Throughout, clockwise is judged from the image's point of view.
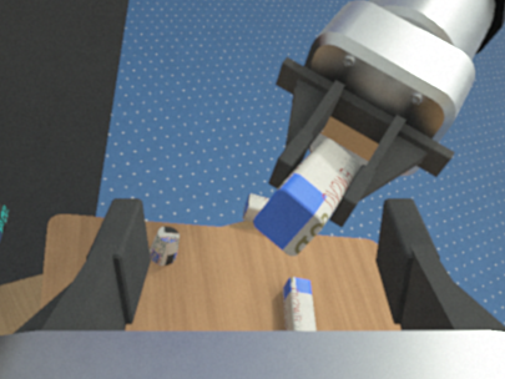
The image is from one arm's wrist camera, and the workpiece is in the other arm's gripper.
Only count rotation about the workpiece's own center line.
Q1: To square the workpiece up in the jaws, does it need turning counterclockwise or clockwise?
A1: counterclockwise
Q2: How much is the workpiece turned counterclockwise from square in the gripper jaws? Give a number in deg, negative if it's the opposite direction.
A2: -10
